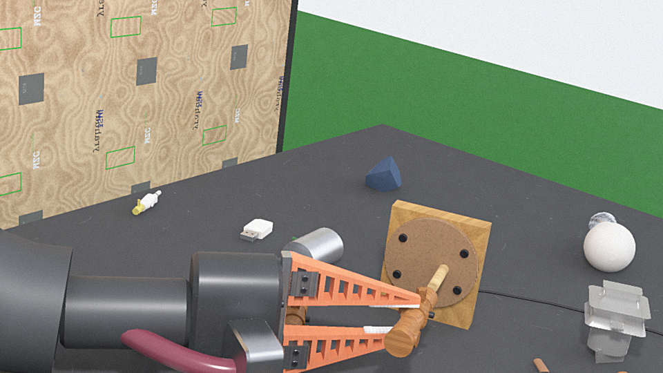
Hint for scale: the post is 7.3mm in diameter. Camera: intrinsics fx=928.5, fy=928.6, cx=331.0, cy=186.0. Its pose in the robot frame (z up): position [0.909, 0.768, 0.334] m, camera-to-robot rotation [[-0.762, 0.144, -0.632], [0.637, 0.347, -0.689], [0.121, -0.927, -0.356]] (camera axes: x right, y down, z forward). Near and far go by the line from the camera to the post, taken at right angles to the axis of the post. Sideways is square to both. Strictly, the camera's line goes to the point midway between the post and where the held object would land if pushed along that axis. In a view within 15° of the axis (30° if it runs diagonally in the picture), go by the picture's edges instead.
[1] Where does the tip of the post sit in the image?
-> (432, 287)
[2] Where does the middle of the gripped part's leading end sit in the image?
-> (426, 296)
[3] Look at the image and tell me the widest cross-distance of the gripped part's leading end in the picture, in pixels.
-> 22 px
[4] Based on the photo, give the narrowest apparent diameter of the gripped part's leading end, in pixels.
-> 19 px
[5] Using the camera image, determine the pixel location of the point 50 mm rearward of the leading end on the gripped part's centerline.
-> (407, 328)
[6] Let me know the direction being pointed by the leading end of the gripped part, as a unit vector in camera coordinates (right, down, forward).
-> [0.34, -0.30, 0.89]
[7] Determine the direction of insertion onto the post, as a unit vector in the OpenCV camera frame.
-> [0.34, -0.30, 0.89]
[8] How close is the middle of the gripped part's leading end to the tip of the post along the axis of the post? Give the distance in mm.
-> 18.8 mm
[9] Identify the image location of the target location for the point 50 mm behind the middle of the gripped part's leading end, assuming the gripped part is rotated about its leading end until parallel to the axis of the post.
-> (407, 328)
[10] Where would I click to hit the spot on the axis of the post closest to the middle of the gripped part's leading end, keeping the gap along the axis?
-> (425, 298)
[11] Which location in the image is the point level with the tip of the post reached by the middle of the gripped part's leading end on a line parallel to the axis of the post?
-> (433, 285)
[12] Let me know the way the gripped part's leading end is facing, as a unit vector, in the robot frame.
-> [-0.86, -0.50, 0.00]
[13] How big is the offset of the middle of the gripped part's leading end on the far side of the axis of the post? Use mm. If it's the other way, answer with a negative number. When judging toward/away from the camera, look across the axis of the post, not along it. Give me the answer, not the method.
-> -1.7
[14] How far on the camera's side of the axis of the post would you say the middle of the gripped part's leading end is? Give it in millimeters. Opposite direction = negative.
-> 1.7
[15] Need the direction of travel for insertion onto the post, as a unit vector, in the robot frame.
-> [-0.86, -0.50, 0.00]
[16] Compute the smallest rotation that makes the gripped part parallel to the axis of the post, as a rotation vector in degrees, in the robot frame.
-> [0, 0, 0]
